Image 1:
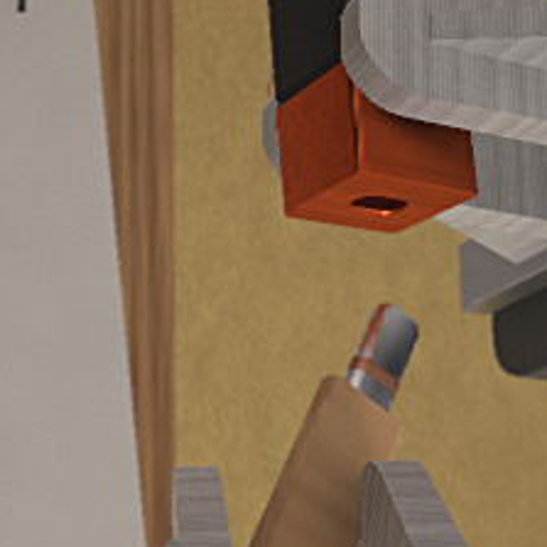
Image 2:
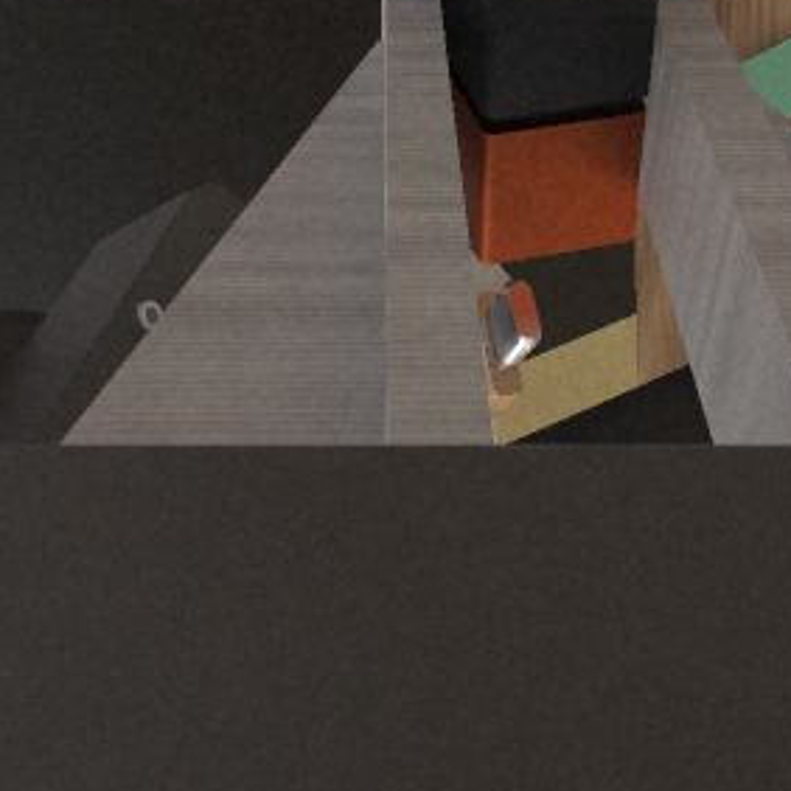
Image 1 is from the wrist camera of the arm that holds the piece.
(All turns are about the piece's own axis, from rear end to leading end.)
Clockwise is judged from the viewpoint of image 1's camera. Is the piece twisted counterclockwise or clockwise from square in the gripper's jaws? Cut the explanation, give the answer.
clockwise
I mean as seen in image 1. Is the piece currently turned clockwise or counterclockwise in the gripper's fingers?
clockwise
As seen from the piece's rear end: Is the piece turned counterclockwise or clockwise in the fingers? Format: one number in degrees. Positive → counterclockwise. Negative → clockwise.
-31
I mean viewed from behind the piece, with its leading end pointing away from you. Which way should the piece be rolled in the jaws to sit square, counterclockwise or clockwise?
counterclockwise
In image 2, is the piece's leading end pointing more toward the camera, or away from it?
toward
